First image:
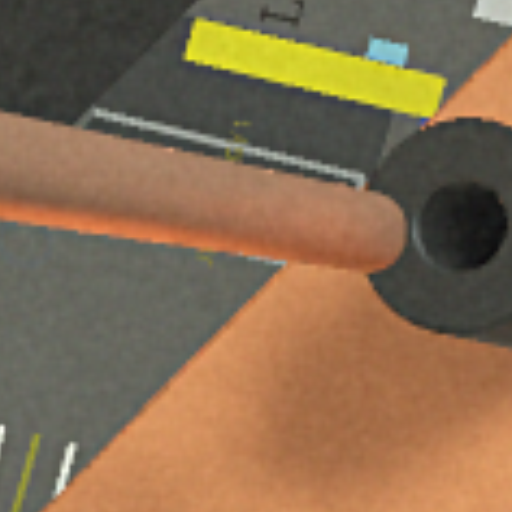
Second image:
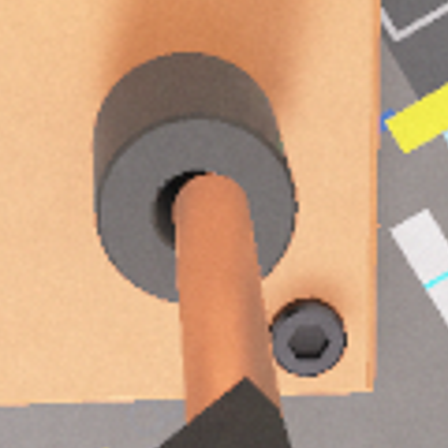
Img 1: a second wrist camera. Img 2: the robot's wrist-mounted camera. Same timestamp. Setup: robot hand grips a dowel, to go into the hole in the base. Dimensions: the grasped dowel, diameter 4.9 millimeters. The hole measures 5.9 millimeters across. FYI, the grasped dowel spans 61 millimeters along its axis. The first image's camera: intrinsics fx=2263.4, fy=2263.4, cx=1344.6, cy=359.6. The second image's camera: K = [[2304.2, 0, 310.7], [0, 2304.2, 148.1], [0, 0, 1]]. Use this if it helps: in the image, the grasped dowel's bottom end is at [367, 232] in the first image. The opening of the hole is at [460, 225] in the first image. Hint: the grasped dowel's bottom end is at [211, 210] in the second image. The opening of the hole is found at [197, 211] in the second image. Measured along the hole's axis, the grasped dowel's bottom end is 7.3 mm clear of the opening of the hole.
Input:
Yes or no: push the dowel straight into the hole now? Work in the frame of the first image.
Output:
No. Tilt the dowel's tail end 3 degrees up in the image, pivoting on its tip. Move the dowel 2.1 mm up in the image and 1.8 mm toward the camera. Then guide it straight in.
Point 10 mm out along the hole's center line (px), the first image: [383, 200]
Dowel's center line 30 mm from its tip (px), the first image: [43, 173]
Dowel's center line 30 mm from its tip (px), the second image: [229, 372]
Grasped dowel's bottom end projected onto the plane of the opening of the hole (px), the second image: [205, 175]
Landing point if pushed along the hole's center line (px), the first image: [425, 248]
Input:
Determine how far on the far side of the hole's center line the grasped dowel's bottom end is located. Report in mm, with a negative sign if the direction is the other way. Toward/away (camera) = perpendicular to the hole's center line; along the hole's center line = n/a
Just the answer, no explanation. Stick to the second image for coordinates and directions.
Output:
-2.6
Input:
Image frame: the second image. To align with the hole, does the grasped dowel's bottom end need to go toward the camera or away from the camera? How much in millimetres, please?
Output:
Away, 2.6 mm
